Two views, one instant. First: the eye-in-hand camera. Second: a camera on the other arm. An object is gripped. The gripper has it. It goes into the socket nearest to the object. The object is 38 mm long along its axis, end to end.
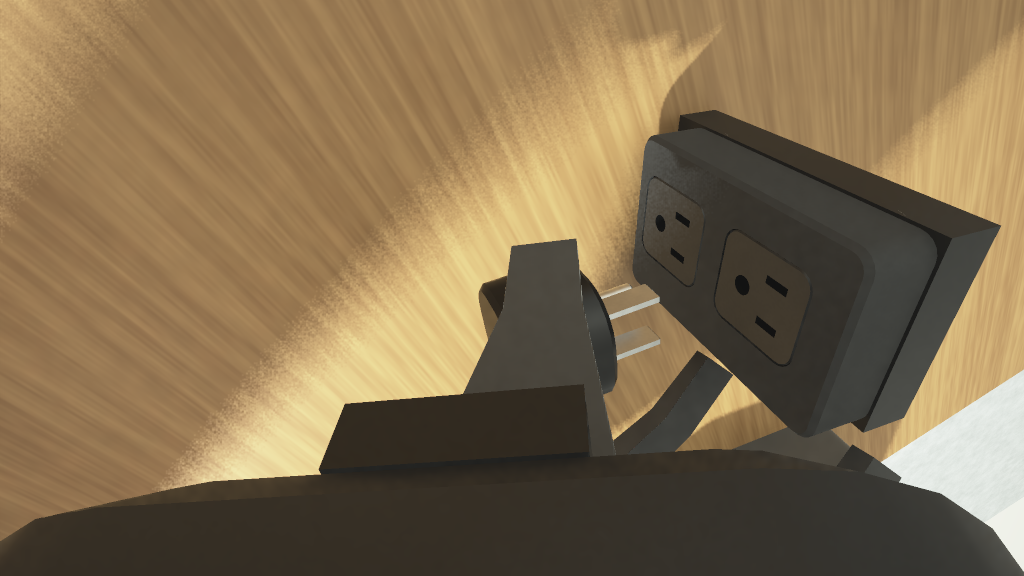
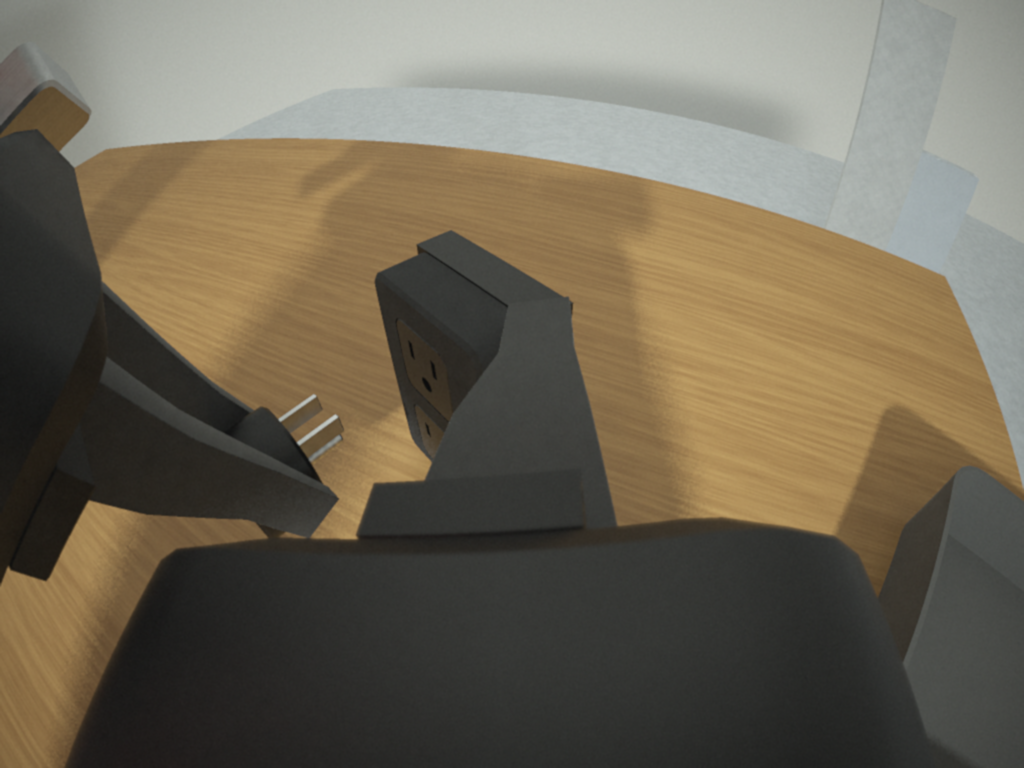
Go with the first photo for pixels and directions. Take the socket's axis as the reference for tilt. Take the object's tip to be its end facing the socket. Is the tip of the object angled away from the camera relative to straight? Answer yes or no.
no

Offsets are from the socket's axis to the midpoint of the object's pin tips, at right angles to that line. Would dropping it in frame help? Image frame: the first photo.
Yes

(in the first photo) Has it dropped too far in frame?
No

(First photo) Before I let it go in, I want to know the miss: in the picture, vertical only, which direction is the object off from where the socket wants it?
Up

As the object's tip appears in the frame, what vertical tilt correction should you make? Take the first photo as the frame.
Tip tilted down

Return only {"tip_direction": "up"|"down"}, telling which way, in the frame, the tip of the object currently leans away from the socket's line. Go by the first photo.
{"tip_direction": "up"}

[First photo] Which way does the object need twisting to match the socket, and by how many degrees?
Clockwise, 1.8°

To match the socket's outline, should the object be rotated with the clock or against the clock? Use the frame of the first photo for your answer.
with

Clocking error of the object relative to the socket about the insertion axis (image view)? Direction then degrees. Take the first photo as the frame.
CCW 1.8 deg
